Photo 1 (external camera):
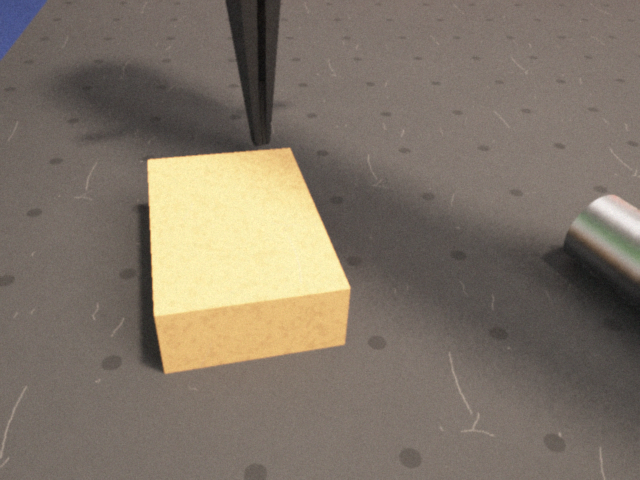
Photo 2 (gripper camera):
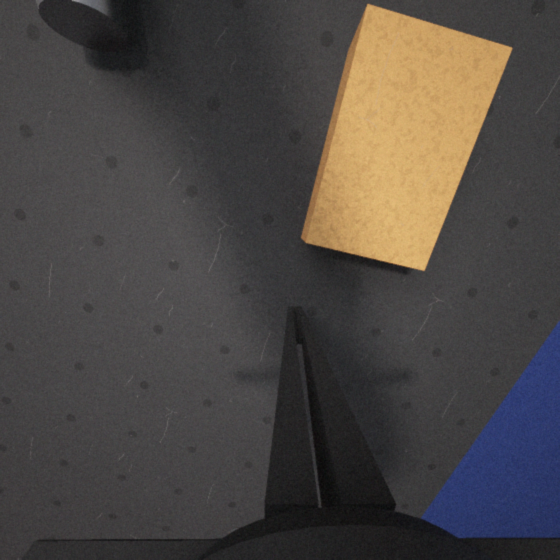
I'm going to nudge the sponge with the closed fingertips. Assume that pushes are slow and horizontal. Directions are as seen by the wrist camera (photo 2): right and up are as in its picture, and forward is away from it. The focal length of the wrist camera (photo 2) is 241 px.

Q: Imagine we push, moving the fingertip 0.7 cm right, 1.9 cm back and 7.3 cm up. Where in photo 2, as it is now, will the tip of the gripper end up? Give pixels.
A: (308, 187)

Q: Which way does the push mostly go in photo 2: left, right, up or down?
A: up

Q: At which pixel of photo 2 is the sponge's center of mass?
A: (386, 160)

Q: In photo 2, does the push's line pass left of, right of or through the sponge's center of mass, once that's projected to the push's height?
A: Left of it

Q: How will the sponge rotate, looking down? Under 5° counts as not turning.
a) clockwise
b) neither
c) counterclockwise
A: a

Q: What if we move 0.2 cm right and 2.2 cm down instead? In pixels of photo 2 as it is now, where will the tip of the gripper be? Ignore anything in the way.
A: (298, 341)

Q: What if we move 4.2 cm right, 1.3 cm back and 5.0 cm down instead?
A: (365, 394)
